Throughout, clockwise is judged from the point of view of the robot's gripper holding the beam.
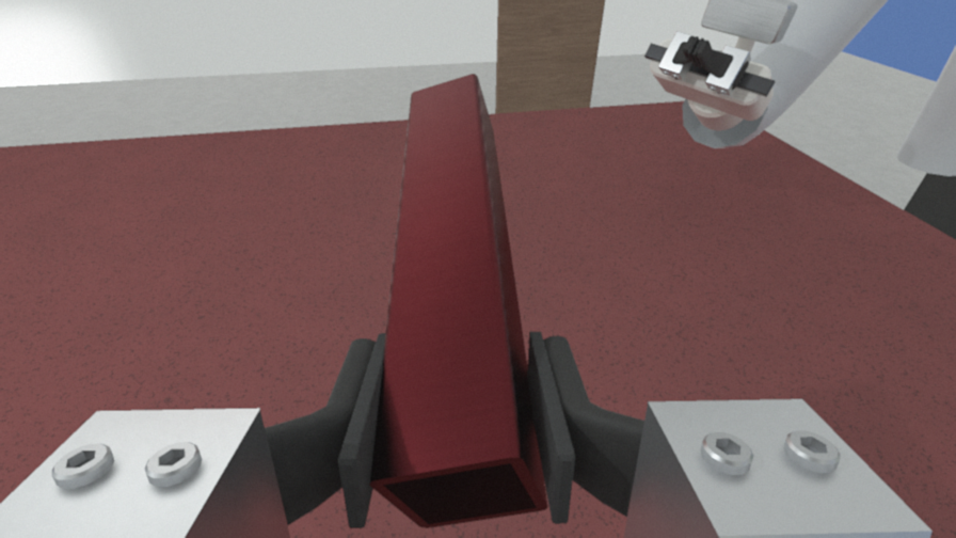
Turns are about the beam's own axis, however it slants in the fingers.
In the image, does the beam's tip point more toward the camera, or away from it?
Away
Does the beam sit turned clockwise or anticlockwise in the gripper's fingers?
Anticlockwise
